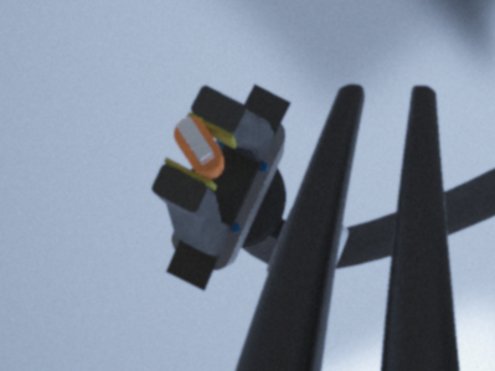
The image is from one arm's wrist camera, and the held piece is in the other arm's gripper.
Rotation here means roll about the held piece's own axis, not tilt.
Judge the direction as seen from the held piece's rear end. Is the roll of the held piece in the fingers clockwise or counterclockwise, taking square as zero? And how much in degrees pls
Counterclockwise, 29°
